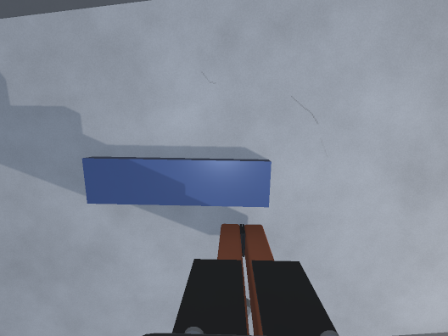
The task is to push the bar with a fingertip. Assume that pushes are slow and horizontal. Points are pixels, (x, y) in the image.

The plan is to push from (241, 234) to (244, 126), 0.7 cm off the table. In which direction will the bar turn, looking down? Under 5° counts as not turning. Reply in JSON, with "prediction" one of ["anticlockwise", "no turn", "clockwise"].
{"prediction": "anticlockwise"}
